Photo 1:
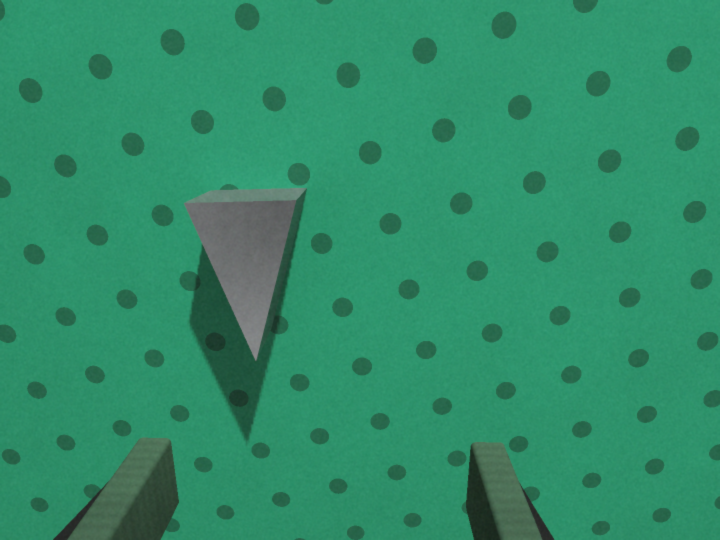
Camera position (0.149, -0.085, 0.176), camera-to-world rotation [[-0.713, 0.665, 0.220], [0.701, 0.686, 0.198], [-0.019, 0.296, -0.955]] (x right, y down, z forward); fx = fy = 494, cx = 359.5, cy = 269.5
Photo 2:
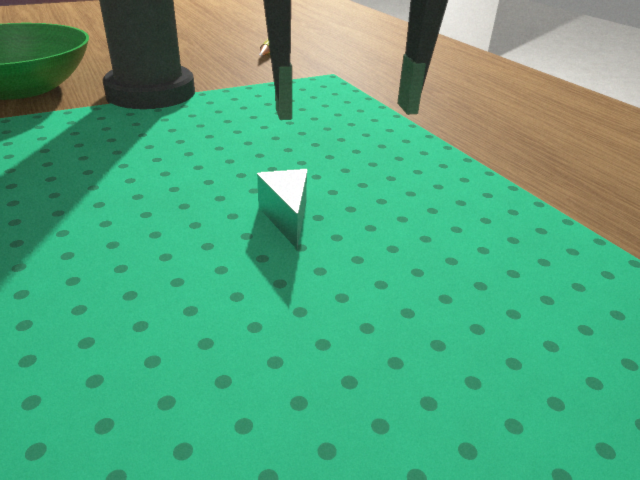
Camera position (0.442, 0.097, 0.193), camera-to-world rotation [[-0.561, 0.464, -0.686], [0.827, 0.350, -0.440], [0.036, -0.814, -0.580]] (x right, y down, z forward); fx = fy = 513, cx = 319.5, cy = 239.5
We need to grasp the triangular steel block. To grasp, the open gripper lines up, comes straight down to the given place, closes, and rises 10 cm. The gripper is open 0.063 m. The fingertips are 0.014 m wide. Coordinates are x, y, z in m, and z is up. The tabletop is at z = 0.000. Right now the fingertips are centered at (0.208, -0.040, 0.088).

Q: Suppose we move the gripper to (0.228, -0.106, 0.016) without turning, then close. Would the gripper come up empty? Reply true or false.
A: true

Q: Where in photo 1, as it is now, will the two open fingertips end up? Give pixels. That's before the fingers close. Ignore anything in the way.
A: (66, 241) and (252, 242)

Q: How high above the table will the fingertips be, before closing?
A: 0.016 m
